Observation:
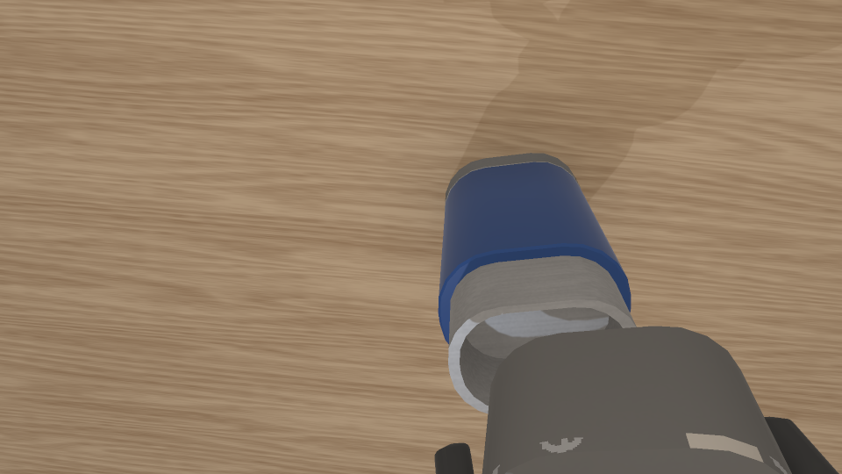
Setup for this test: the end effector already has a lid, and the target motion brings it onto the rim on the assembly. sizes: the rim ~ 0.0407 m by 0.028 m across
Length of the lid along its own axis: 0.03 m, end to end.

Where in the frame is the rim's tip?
[543, 360]
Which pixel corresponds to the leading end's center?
[613, 403]
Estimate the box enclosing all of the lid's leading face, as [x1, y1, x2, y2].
[490, 325, 744, 472]
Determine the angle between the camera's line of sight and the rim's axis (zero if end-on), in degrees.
34.2
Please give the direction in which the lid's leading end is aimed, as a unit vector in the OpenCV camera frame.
[0.16, -0.40, 0.90]
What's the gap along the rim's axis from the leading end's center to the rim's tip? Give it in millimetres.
18.4 mm
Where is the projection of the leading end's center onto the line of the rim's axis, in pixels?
[555, 416]
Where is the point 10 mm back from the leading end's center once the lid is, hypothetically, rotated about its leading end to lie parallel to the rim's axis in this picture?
[625, 440]
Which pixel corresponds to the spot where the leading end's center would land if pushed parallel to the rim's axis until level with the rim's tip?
[594, 348]
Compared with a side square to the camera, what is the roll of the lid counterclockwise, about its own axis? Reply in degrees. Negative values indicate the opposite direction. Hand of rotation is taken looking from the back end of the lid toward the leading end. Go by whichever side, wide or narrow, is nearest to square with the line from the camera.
-3.7
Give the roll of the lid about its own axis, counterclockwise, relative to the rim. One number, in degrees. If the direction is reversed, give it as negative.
+2.8
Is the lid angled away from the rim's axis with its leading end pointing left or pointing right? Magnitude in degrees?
5.7 deg right
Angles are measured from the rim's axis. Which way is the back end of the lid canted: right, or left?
It's canted left.
